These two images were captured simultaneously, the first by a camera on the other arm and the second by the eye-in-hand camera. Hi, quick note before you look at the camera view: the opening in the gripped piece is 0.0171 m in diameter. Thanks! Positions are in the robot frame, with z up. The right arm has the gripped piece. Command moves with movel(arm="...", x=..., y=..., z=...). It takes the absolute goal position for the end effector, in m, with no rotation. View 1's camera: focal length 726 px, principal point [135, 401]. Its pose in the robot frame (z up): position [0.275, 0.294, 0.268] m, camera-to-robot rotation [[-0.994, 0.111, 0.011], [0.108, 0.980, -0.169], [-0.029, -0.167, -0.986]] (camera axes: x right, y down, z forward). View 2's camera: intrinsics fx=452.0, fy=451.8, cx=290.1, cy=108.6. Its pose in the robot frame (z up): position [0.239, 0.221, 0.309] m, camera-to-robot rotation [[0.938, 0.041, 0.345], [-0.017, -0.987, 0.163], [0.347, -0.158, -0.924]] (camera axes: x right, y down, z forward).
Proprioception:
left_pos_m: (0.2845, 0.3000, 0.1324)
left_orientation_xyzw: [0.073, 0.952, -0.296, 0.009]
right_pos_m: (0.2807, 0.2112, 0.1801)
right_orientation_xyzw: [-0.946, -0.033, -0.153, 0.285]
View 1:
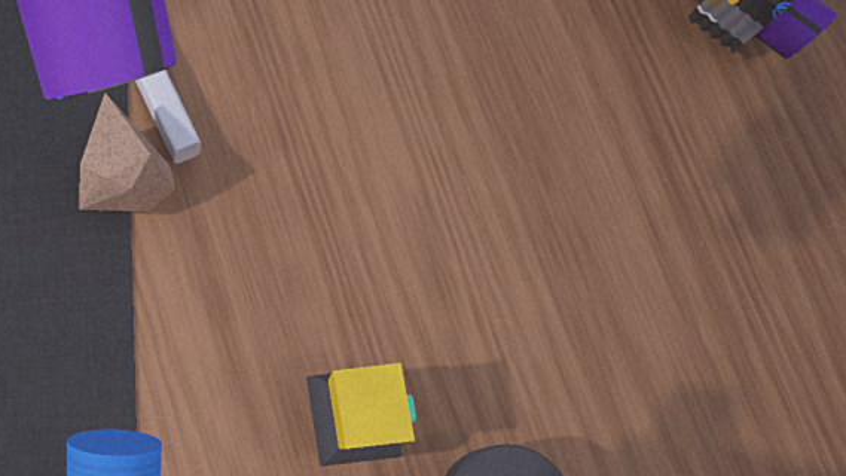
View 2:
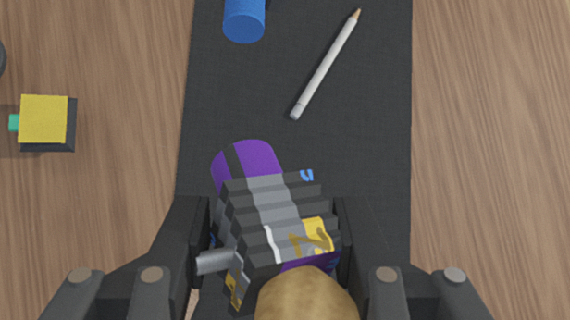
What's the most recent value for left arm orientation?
[0.073, 0.952, -0.296, 0.009]

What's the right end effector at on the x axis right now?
0.2807

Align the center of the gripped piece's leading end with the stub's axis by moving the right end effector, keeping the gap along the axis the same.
movel(arm="right", x=0.2784, y=0.2114, z=0.1798)
